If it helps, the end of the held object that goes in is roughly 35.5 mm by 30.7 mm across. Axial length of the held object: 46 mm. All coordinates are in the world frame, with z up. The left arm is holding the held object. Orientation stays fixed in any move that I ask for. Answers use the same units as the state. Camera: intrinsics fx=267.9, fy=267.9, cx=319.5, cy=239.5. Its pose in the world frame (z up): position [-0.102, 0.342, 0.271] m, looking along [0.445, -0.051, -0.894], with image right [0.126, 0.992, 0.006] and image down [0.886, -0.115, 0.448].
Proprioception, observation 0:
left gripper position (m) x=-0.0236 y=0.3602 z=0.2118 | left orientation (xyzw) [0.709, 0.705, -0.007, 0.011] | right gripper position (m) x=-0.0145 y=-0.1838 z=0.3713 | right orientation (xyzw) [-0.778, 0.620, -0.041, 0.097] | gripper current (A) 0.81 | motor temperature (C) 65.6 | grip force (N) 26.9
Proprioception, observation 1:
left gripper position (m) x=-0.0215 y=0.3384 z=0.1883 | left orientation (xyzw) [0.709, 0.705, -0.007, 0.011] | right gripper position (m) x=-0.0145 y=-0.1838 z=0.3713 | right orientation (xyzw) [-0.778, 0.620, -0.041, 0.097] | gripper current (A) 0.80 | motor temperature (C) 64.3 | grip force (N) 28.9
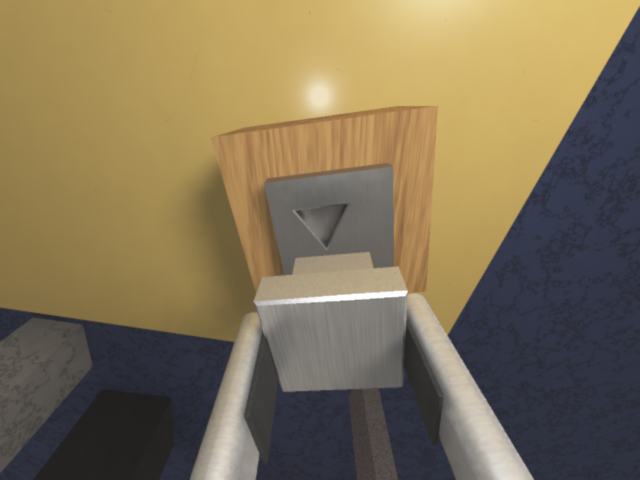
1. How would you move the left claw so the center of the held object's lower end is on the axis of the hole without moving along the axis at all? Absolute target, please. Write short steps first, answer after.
Now at x=-0.0215 y=0.3384 z=0.1883
Move by x=-0.0029 y=-0.0041 z=0.0000
x: -0.0215 - 0.0029 = -0.0244
y: 0.3384 - 0.0041 = 0.3343
z: 0.1883 + 0.0000 = 0.1883
Answer: x=-0.0244 y=0.3343 z=0.1883
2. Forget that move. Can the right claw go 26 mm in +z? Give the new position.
x=-0.0145 y=-0.1838 z=0.3973
